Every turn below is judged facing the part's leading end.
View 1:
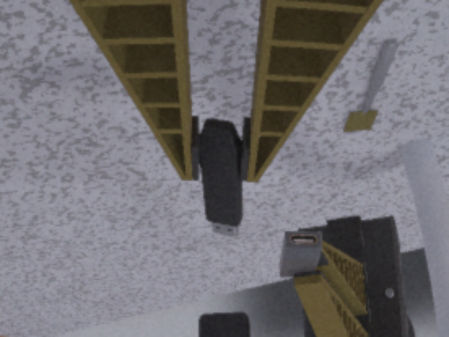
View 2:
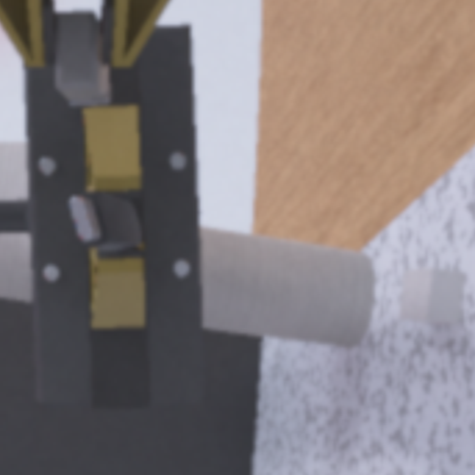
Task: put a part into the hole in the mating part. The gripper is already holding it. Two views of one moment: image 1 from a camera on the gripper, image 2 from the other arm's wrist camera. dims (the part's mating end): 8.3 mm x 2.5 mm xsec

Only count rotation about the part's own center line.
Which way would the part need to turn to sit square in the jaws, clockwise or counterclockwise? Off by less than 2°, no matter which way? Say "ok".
clockwise
